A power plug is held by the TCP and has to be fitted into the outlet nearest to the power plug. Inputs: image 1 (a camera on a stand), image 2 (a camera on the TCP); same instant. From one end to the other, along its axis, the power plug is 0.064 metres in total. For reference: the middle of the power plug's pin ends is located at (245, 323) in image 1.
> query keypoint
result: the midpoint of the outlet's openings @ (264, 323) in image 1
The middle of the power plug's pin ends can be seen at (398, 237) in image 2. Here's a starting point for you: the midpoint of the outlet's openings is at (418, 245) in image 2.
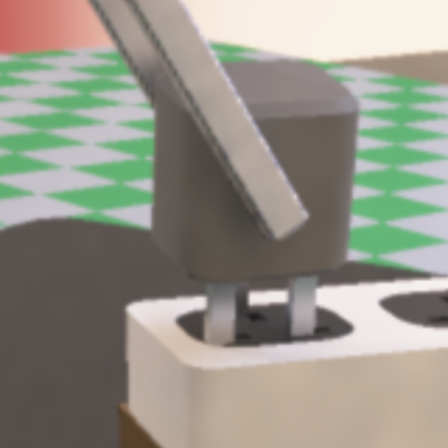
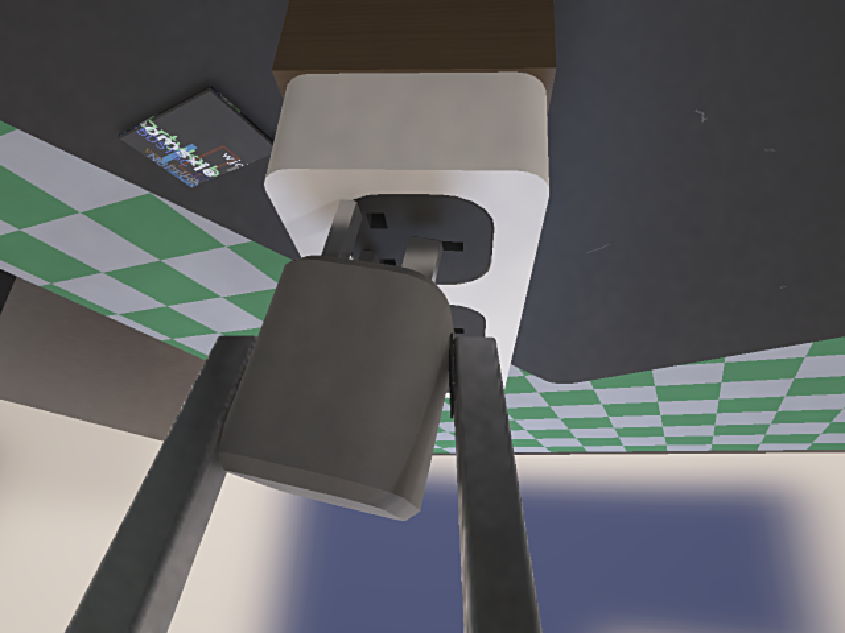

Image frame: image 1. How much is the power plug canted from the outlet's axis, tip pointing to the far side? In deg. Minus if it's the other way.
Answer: 9
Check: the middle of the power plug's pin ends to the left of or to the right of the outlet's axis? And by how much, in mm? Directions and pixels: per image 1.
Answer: left, 5 mm
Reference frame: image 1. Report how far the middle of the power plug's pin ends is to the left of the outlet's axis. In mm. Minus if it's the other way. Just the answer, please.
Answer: 5
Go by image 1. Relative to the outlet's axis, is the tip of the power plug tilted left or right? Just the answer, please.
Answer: left
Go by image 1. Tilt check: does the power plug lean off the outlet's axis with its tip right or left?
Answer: left
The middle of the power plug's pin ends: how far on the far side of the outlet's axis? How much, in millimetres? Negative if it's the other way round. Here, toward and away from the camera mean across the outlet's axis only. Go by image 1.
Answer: -6
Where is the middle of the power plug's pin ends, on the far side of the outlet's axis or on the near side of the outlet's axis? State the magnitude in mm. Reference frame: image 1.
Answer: near side, 6 mm
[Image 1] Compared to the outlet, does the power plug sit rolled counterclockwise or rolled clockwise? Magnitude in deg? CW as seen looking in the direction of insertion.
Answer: counterclockwise, 3°
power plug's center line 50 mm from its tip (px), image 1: (255, 137)
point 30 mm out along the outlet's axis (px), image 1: (264, 210)
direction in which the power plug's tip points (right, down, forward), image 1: [-0.11, 0.87, 0.49]
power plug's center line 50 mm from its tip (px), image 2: (341, 431)
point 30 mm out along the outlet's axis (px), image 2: (409, 351)
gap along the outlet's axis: 2 mm
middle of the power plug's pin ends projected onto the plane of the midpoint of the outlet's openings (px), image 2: (398, 231)
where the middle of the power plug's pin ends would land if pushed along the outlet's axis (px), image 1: (245, 330)
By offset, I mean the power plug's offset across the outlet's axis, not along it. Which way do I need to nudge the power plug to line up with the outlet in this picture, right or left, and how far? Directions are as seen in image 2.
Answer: Right, 5 mm
